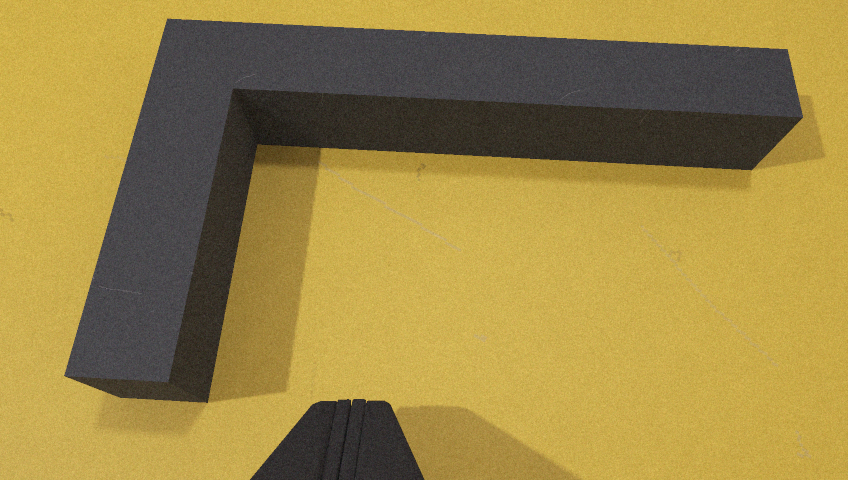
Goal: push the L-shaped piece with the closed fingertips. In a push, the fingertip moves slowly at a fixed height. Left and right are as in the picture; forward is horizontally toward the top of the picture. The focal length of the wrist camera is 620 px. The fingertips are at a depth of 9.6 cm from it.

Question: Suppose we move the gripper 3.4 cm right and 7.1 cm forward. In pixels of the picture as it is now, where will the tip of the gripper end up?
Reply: [536, 52]

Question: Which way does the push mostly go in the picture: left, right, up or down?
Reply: up

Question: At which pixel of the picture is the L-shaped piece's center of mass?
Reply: [386, 138]

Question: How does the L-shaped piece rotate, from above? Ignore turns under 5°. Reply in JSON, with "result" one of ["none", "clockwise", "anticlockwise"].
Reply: {"result": "anticlockwise"}

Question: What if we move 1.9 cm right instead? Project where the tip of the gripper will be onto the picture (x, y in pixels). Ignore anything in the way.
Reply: [477, 412]
